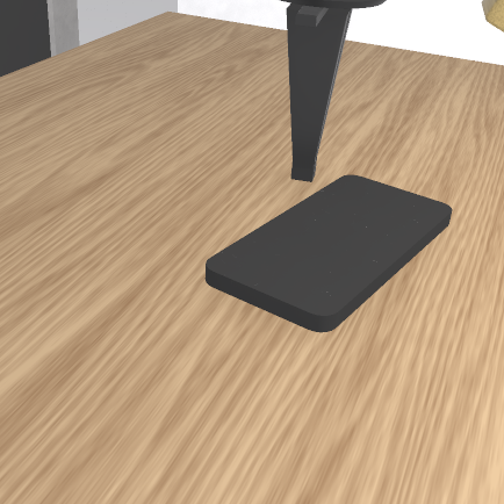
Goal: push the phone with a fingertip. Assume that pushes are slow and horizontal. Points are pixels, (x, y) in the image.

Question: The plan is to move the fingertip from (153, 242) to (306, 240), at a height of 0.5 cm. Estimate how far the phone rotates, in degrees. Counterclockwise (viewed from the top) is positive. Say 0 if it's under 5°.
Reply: 15
